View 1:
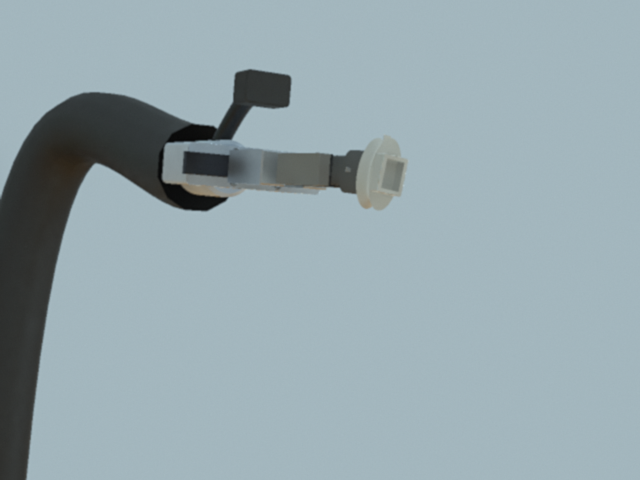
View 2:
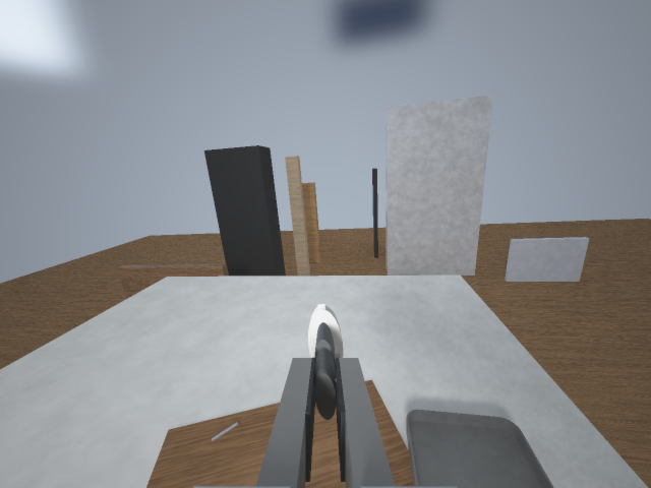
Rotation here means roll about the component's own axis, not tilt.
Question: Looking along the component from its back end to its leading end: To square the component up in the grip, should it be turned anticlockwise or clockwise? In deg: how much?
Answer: 7 degrees clockwise

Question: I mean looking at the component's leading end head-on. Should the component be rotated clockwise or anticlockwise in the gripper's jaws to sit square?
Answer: Anticlockwise

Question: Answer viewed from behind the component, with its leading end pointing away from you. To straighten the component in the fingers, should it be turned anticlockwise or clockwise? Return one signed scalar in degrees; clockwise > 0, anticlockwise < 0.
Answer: +7

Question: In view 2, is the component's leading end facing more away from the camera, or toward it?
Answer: Away
